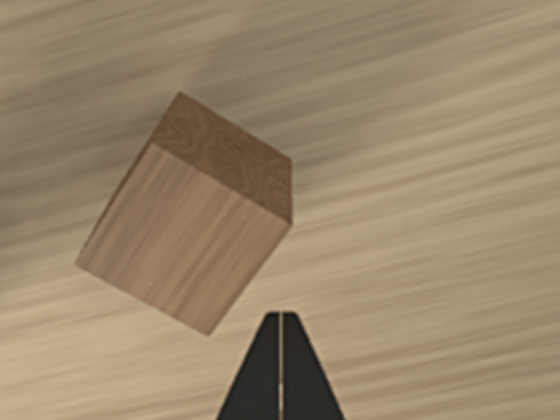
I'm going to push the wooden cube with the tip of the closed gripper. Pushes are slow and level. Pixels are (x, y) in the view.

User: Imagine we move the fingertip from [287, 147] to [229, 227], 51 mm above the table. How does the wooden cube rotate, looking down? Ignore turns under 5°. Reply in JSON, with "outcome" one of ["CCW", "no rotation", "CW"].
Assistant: {"outcome": "CW"}
